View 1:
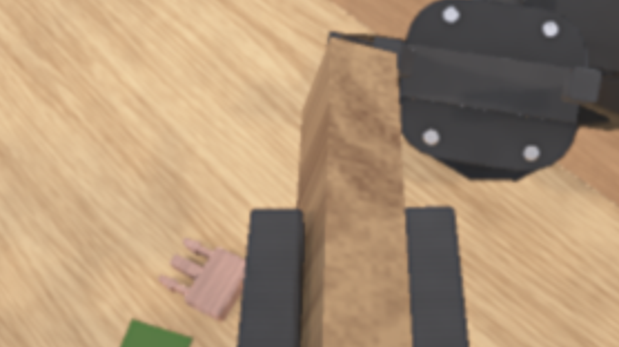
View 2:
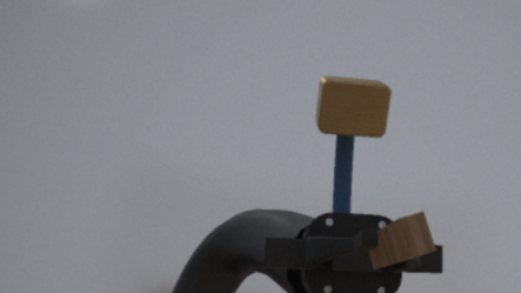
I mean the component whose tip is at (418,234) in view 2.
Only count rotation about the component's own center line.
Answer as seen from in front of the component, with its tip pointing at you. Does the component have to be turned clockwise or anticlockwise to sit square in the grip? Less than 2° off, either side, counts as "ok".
clockwise
